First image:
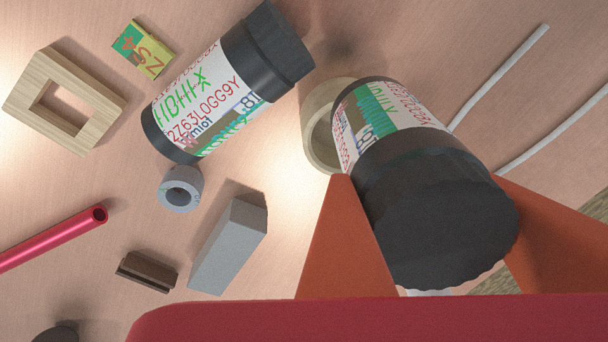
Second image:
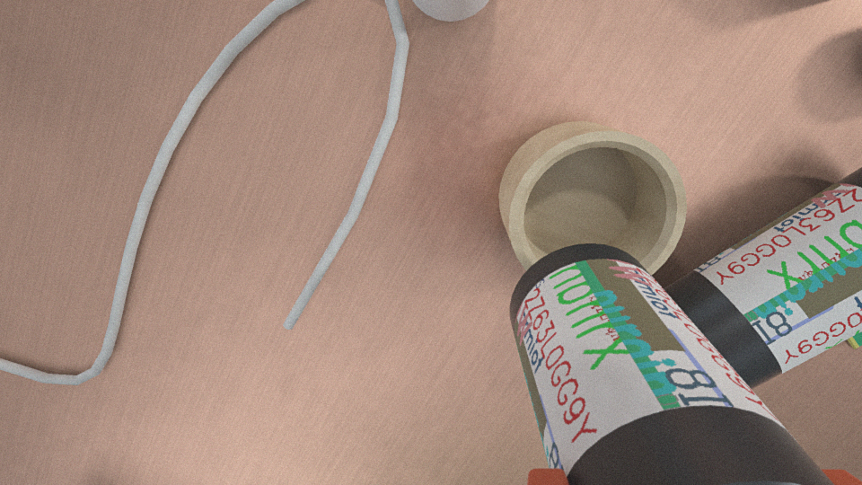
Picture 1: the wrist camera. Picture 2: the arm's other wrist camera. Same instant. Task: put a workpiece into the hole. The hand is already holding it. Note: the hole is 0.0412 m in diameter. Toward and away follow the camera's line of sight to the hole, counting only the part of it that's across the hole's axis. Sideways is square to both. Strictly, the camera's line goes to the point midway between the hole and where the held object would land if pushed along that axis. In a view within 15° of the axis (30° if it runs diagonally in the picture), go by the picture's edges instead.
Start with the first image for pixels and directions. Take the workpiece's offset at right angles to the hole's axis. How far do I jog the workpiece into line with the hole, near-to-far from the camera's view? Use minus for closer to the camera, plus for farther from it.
+16.1 mm
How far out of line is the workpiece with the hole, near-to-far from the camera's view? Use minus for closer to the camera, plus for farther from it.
-16.1 mm
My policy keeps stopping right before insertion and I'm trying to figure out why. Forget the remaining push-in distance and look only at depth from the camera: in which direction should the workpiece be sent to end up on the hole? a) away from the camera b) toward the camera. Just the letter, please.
a
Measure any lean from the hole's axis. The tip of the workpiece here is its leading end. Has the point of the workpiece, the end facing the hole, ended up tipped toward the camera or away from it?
Away from it
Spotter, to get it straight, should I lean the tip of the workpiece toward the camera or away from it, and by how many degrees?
Toward the camera, 5°
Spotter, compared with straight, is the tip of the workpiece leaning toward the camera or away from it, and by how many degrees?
Away from the camera, 5°
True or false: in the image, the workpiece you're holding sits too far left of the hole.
False
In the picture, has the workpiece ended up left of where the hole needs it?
No
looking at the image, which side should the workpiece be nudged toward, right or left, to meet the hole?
left
